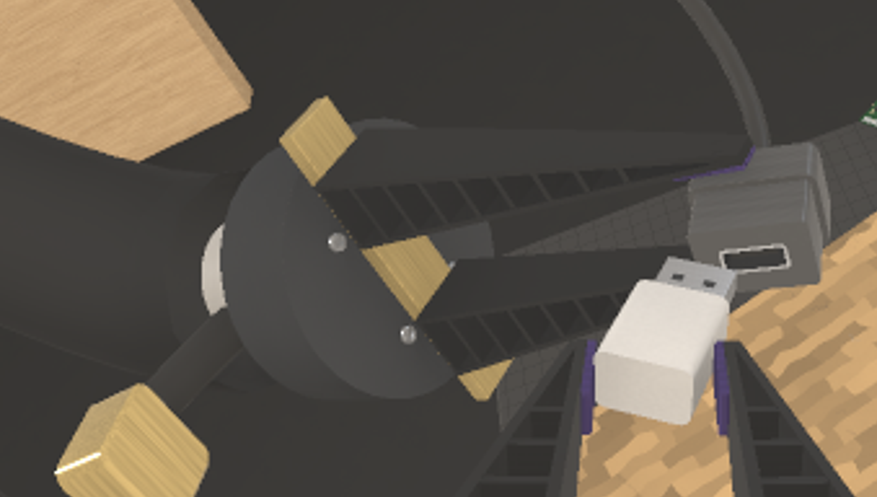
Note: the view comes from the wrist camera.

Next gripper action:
Tilt the held part's rear end 10 degrees right and 9 degrees away from the camera, pivoting on its tip. Roll it 16 degrees counterclockwise, as seen from its rear end. Shift the held part 9.2 mm right and 22.0 mm away from the camera. Then slide it straight in.
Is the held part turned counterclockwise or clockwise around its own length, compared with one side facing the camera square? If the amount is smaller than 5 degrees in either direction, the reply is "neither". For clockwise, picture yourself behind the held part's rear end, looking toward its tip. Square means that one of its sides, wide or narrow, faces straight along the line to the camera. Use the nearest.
counterclockwise
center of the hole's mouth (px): (754, 259)
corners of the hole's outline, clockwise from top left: (721, 253), (782, 246), (787, 265), (727, 271)
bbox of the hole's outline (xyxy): [721, 246, 787, 271]
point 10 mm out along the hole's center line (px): (750, 293)
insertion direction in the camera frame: [0.14, -0.69, 0.71]
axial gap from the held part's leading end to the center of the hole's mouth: 30.2 mm
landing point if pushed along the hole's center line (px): (719, 166)
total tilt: 14 degrees
